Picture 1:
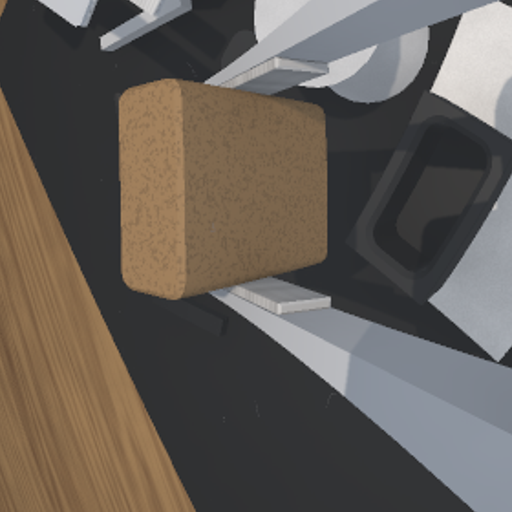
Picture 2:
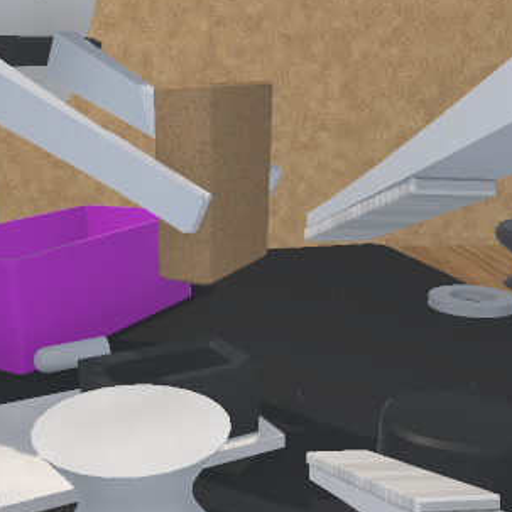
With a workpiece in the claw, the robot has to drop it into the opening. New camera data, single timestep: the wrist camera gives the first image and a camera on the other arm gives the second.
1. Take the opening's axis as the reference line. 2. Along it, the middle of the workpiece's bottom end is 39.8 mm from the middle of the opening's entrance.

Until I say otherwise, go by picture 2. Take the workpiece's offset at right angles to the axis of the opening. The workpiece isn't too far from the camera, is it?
No, it isn't.

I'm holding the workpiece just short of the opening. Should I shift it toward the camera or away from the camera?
I should shift it away from the camera.

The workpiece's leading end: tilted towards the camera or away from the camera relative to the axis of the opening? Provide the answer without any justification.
away

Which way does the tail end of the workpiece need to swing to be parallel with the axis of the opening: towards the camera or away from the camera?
away

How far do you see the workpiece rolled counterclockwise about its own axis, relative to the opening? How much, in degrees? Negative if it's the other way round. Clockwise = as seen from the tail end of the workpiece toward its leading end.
33

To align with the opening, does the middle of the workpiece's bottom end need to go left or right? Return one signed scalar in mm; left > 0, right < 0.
18

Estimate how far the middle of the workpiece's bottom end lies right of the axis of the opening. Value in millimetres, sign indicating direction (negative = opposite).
18

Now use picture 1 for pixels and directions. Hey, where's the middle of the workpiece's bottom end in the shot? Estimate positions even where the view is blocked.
[299, 184]

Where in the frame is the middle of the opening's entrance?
[426, 199]

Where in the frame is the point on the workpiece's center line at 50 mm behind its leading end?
[164, 188]

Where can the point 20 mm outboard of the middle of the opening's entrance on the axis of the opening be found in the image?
[408, 204]

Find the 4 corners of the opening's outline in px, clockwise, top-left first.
[431, 114], [492, 153], [417, 280], [364, 238]

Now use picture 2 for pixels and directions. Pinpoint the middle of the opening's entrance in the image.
[166, 360]

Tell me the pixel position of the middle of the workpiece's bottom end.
[215, 265]

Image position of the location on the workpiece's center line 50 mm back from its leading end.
[216, 100]

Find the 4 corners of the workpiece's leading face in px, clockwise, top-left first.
[159, 278], [222, 249], [266, 255], [207, 285]

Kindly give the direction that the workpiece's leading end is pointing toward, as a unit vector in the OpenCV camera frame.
[0.03, 0.93, 0.37]

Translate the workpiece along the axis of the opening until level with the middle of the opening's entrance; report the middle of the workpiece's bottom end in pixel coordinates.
[216, 379]

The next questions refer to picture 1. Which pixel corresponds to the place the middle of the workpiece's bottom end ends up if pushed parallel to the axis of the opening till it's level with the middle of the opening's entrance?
[357, 178]
